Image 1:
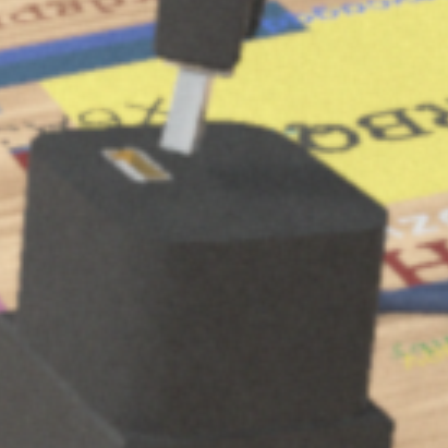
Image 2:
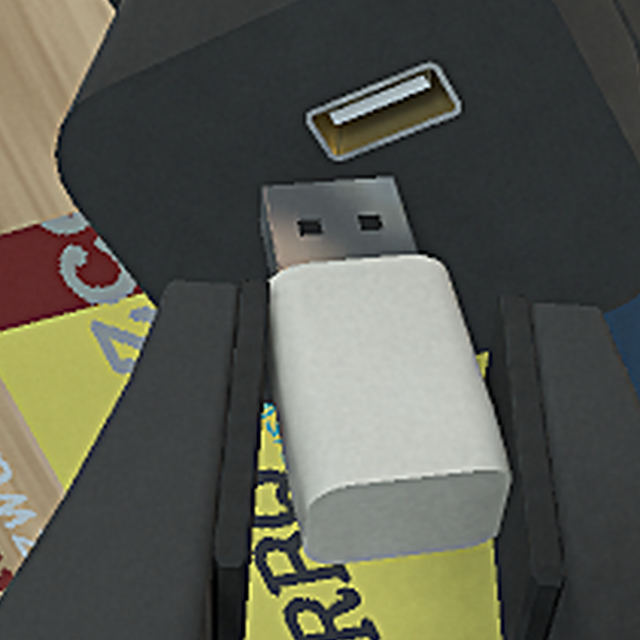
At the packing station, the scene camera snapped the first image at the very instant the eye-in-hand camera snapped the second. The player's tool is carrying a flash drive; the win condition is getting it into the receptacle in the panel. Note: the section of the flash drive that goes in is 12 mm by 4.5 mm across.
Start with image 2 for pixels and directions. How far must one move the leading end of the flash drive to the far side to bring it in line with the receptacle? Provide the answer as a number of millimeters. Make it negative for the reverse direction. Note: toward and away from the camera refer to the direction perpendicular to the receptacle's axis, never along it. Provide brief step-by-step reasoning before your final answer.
Image 2: tip at (326, 198), receptacle at (382, 112)
Image 1: tip at (179, 150), receptacle at (136, 165)
Let g be the gap along the axis, d the offset away from image 2's camera, and s the offset to the right in image 2
s ≈ -3.8 mm
In image 2 it looks 8.2 mm out along the axis: 0.56 g + 0.83 d + 0.02 s = 8.2
In image 1 it looks 2.7 mm out along the axis: 0.95 g - 0.06 d + 0.32 s = 2.7
Solving: g = 4.6 mm, d = 6.9 mm
=> -6.9
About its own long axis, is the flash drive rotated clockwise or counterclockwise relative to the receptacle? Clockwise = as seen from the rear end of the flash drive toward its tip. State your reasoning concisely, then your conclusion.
Across its tip, its midline runs from (260, 203) to (392, 193)
Matched to the receptacle, that would run from (269, 228) to (384, 167)
So it's rolled about 33° clockwise
=> clockwise
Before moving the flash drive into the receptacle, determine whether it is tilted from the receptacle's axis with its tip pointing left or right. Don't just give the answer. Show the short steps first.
Tip at (326, 198)
30 mm back along its center line: (400, 485)
If it were straight, that would be at (282, 457)
The difference has a component of 121.8 px right
At about 14.04 px/mm, that's 121.8 / 14.04 = 8.7 mm
Its rear end leans asin(8.7 / 30) = 17° that way, so its tip points left
=> left
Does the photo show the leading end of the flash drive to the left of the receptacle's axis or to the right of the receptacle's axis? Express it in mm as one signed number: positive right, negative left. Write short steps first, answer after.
Tip at (326, 198), receptacle at (382, 112)
Gap along the axis ≈ 4.6 mm
Pushed straight in, it lands at (332, 168)
Its miss has a component of 42.2 px left
Scale that way ≈ 11.0 px/mm
Offset = 42.2 / 11.0 = 3.8 mm
=> -3.8
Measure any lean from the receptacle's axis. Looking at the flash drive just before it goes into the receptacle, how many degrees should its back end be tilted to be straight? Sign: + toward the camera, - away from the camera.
+5°
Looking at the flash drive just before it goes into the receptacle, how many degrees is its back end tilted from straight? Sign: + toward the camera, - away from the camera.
-5°
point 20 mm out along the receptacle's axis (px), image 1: (148, 37)
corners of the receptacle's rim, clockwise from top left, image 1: (105, 152), (134, 150), (168, 177), (138, 179)
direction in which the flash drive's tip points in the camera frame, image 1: [-0.22, 0.98, -0.01]
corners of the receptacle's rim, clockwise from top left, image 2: (309, 117), (432, 66), (457, 108), (335, 157)
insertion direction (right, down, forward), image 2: [0.11, -0.54, 0.84]
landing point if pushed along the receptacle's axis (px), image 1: (176, 179)
